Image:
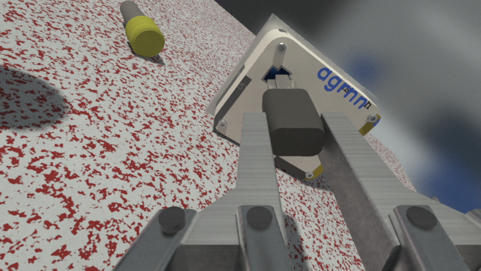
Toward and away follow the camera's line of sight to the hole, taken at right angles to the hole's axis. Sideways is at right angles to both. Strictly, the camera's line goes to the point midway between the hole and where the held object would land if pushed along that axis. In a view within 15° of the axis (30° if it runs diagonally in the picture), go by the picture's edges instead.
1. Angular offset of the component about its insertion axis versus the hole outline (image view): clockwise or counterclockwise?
counterclockwise

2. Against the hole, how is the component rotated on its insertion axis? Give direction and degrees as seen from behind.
Anticlockwise 35°

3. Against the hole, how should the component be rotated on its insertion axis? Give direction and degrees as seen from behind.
Clockwise 35°
